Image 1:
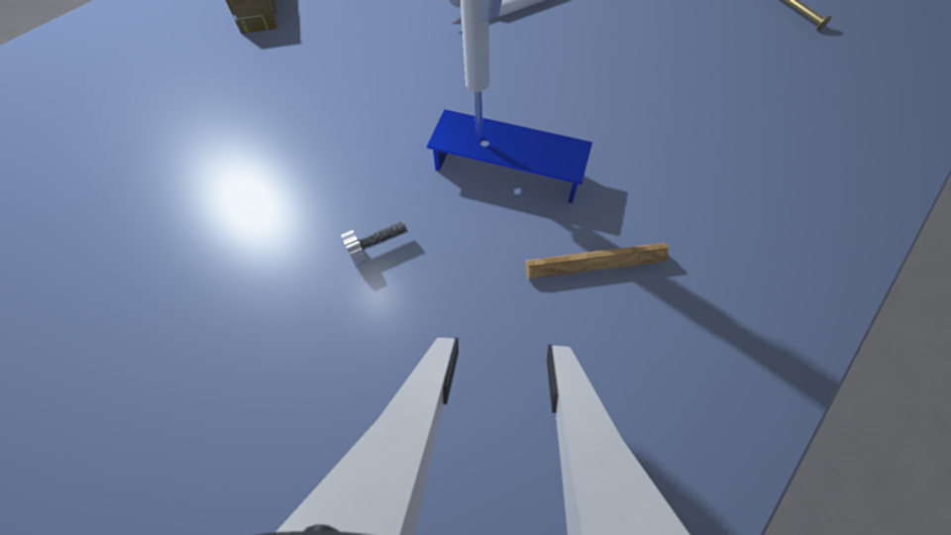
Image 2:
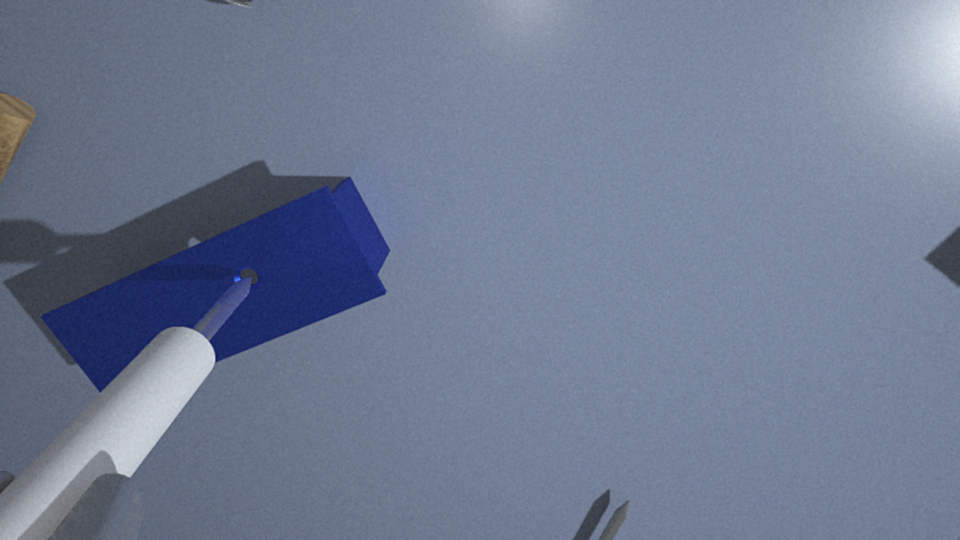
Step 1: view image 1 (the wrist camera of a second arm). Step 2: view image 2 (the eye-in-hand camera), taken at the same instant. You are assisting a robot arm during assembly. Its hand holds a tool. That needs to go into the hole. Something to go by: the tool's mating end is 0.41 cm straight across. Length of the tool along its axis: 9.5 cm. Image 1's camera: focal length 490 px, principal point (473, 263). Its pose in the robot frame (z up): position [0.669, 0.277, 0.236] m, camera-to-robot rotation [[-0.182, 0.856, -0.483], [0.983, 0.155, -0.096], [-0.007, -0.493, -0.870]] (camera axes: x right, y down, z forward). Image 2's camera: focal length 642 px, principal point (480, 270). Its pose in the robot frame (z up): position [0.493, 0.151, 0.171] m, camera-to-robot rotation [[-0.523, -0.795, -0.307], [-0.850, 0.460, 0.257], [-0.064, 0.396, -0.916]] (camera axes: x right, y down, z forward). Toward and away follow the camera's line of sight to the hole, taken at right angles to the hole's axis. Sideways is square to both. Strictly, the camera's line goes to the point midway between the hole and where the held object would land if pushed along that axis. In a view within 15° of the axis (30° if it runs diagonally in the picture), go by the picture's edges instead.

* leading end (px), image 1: (479, 137)
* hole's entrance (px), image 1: (484, 141)
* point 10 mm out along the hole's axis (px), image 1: (485, 128)
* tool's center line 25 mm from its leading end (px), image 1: (478, 102)
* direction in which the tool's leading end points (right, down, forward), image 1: [0.04, 0.51, 0.86]
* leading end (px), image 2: (250, 277)
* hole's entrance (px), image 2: (247, 278)
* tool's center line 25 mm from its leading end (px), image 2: (209, 324)
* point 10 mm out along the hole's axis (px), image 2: (230, 295)
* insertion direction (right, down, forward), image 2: [0.06, -0.40, 0.92]
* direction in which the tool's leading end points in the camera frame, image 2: [0.02, -0.40, 0.92]
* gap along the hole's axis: 3.3 mm
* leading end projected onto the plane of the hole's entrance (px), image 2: (255, 272)
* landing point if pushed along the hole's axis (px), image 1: (479, 141)
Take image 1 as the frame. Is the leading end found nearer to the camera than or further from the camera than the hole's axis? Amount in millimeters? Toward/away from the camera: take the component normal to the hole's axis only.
0.2 mm further
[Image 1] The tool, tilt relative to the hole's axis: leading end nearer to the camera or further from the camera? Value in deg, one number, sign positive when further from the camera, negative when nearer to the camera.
-1
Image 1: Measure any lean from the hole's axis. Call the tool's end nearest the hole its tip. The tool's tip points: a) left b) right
b
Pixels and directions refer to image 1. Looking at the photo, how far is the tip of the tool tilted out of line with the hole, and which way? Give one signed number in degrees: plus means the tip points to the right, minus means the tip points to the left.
2°
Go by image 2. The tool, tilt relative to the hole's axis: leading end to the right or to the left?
left
